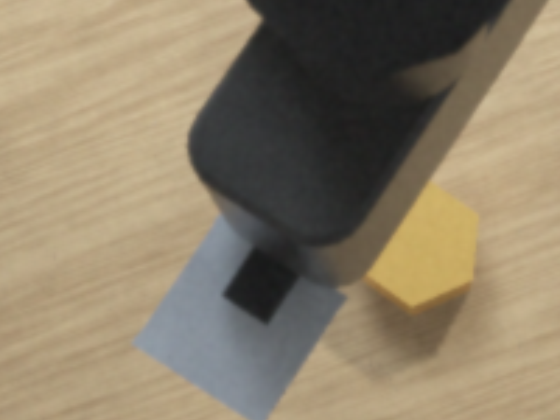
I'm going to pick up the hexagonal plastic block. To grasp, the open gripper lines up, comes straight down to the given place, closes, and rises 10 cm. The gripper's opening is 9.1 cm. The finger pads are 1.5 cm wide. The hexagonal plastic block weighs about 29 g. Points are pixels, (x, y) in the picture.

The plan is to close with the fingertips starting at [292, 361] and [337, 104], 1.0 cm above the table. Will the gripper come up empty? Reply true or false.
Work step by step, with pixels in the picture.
Way in: clear.
Between the pads: nothing. They close 0.9 cm to the side of it.
Answer: true
